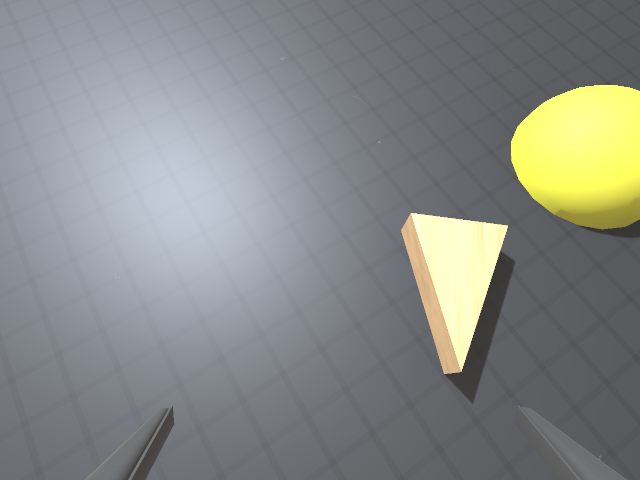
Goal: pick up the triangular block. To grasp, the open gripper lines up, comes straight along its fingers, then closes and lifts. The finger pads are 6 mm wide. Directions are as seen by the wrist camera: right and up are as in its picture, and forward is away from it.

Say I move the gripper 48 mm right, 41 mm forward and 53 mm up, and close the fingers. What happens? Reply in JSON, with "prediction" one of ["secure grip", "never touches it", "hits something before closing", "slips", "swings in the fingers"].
{"prediction": "never touches it"}
